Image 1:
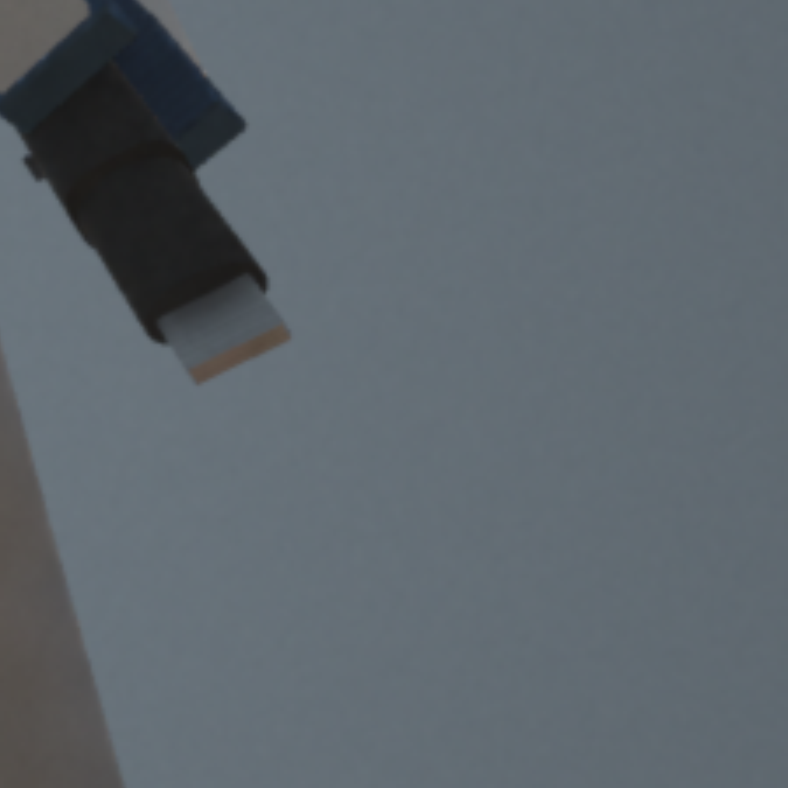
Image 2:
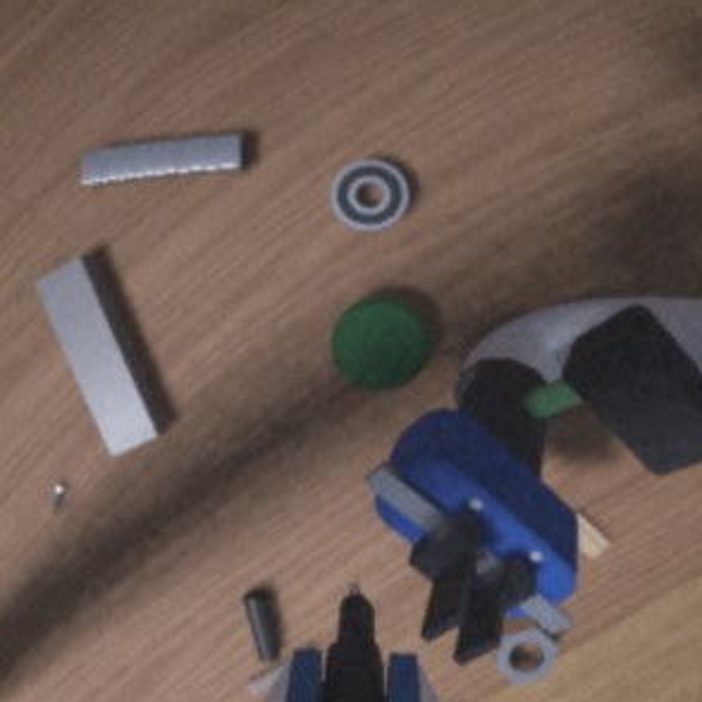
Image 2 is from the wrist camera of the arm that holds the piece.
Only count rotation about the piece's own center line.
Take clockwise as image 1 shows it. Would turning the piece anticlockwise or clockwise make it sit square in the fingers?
anticlockwise
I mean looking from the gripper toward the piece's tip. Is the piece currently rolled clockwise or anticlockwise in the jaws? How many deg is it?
anticlockwise, 15°
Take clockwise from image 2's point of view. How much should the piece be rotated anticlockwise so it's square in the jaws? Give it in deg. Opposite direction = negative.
-15
